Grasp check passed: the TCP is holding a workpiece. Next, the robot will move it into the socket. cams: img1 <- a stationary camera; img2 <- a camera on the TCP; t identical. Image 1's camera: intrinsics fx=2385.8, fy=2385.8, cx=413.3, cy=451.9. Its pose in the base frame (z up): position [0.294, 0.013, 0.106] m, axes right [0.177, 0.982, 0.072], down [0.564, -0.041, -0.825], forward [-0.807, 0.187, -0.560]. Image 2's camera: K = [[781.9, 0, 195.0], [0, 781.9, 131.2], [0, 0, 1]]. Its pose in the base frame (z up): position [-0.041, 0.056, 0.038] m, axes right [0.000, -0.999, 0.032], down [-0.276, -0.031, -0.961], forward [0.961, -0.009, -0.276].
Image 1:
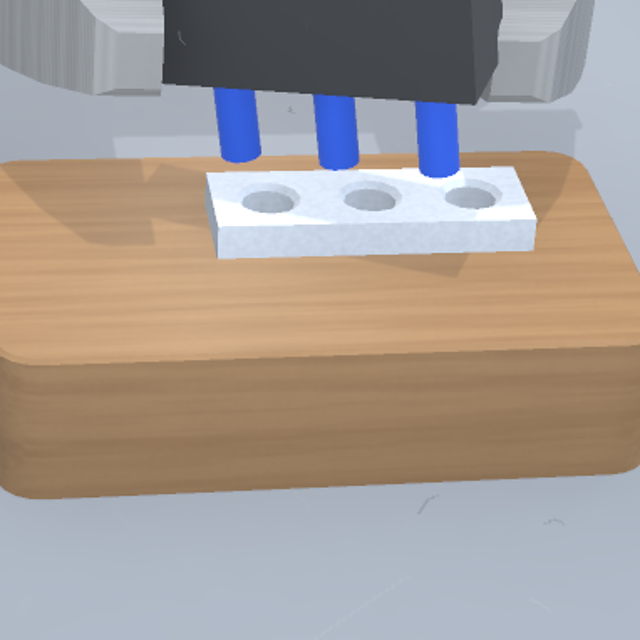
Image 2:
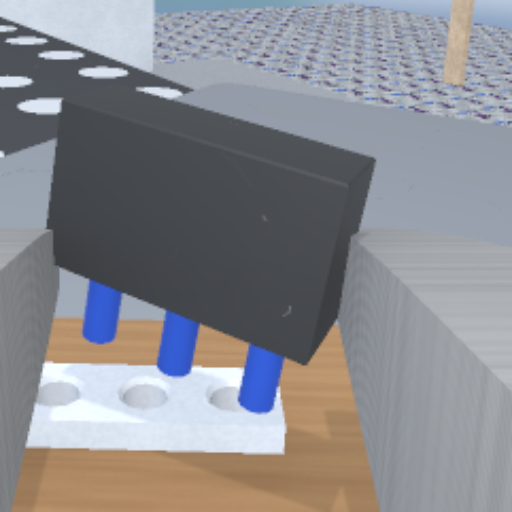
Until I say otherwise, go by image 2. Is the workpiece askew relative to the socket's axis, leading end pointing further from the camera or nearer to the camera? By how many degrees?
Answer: further, 1°
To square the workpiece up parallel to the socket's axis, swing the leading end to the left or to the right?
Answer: right
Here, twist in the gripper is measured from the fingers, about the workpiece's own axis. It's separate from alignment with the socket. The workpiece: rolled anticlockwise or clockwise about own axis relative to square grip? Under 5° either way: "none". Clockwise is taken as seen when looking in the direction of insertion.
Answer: clockwise
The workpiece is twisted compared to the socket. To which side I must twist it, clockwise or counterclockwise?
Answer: Counterclockwise
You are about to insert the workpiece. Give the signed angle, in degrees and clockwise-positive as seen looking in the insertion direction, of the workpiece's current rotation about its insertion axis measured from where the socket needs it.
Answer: +26°
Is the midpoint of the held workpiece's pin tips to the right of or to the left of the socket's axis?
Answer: right
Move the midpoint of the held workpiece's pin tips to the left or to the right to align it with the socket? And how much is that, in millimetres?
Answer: left, 3.8 mm
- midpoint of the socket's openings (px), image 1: (370, 195)
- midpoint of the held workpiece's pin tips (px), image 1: (339, 160)
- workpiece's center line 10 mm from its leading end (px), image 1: (332, 82)
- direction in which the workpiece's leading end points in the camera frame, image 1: [0.06, 0.82, 0.57]
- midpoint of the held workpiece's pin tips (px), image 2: (174, 366)
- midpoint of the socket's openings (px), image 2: (145, 392)
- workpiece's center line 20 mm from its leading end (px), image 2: (198, 232)
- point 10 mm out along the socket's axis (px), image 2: (146, 327)
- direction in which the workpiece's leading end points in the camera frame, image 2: [-0.16, 0.94, 0.29]
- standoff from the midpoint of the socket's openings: 4.4 mm
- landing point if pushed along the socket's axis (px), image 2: (173, 394)
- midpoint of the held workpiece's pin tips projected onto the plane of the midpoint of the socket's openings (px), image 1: (337, 194)
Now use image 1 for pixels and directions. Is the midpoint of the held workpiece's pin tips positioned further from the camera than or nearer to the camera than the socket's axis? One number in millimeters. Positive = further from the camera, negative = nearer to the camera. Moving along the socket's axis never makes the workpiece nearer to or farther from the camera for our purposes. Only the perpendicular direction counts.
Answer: -0.3
